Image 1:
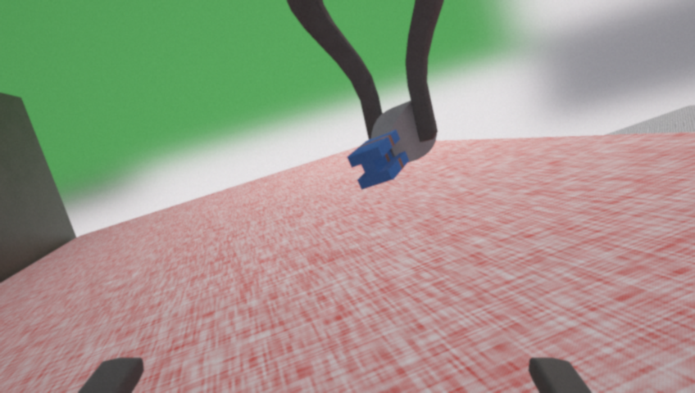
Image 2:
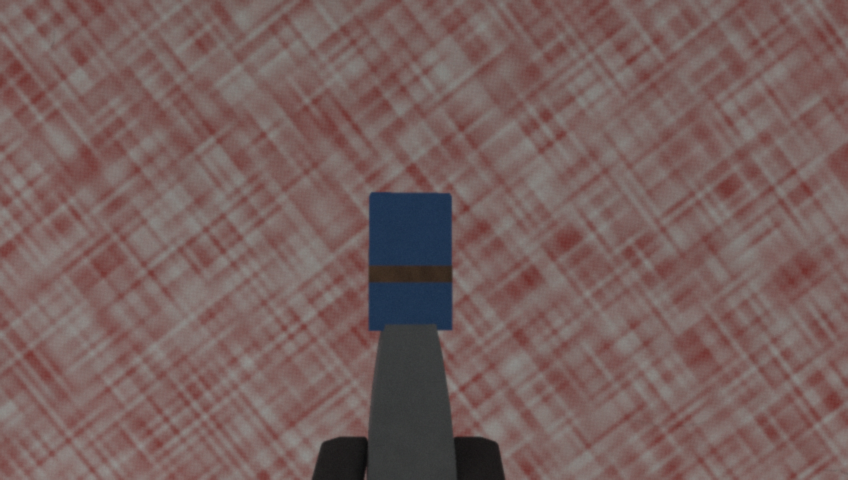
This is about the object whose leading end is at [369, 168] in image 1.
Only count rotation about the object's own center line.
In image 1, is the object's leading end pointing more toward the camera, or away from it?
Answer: Toward
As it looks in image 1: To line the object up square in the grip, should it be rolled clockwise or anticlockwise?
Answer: Clockwise
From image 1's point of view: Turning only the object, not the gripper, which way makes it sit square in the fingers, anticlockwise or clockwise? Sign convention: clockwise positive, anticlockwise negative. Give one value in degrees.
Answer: 5
